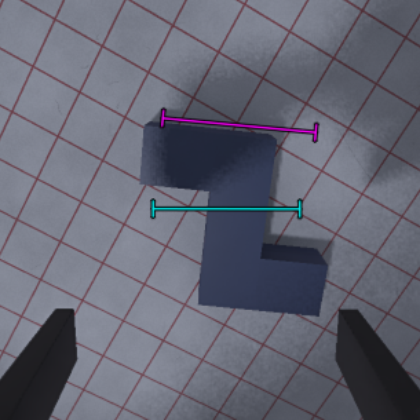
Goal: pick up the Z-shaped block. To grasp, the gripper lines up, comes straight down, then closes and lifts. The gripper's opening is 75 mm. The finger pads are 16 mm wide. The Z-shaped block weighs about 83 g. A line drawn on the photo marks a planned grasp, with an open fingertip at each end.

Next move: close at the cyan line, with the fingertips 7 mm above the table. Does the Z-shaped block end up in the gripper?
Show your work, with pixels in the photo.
Open fingertips: [153, 208] and [299, 209]
Way in: clear.
The fingers overlap it by 14 mm from their tips.
Width at the pads: 28 mm
Once gripped, the pads press on it head-on.
Weight: about 83 g
Center of mass: [234, 218], 4 mm horizontally from the middle of where it's gripped
The pads can hold that.
Answer: Yes.
